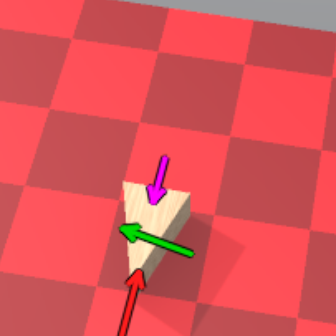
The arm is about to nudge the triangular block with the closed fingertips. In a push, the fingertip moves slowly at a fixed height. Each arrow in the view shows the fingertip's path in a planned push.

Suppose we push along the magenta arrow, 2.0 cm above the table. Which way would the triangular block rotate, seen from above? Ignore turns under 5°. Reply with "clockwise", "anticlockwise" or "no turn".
no turn
